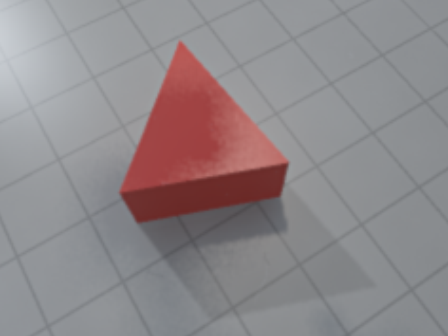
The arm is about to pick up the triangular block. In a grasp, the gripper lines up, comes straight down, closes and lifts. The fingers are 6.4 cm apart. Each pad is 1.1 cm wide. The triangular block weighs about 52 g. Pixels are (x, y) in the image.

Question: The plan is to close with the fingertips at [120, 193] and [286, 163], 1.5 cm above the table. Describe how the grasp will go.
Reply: It's held firmly, and lifts cleanly.
